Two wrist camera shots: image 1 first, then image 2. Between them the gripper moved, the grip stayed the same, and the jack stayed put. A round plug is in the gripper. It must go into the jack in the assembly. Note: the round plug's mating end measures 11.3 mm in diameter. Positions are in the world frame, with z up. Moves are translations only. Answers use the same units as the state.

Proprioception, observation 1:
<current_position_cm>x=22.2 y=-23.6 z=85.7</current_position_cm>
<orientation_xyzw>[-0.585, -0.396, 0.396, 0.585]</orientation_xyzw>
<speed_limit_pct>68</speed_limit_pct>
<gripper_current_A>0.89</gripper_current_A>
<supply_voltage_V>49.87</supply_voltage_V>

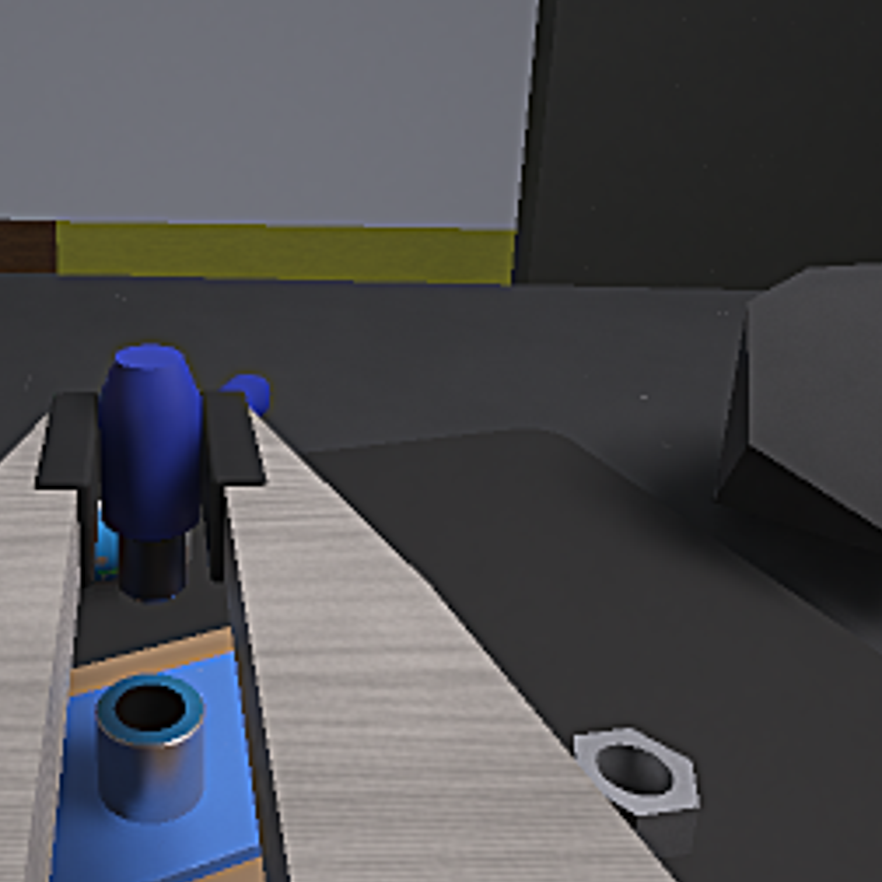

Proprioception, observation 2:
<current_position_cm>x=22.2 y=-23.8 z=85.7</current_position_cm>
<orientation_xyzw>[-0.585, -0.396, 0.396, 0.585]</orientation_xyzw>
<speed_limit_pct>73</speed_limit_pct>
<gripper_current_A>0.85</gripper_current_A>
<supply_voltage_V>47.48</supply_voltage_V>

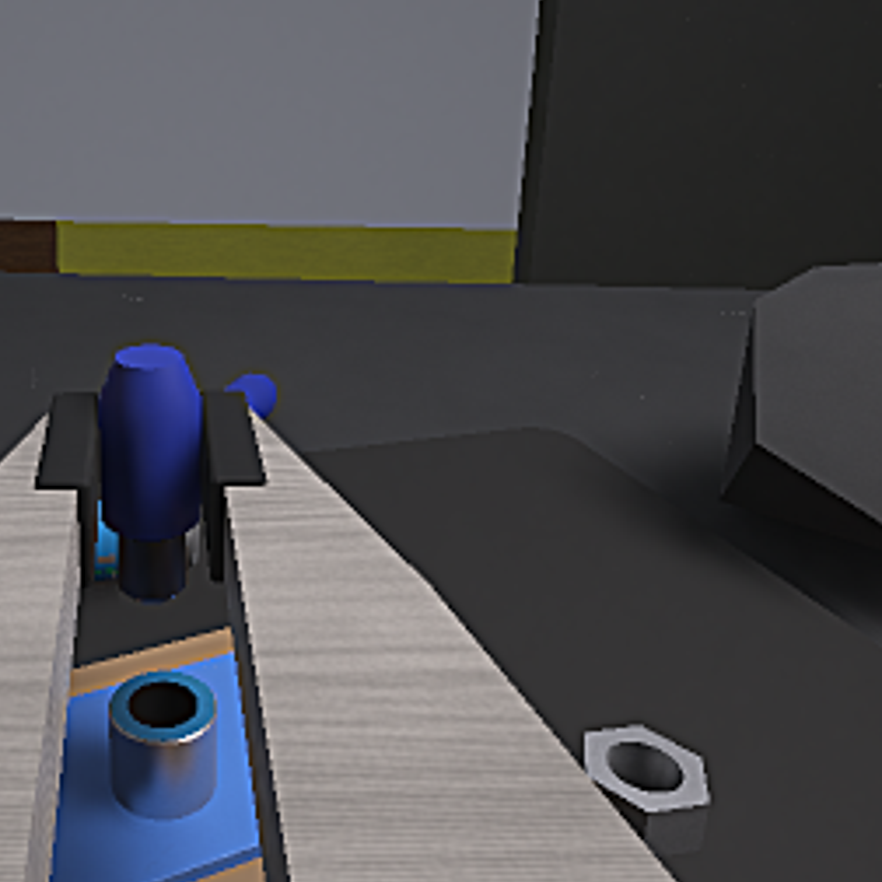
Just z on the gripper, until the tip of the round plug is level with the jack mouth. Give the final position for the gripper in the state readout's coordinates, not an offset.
x=22.2 y=-23.8 z=84.2
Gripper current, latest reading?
0.85 A
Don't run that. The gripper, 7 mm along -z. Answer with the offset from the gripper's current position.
x=0.0 y=0.0 z=-0.7
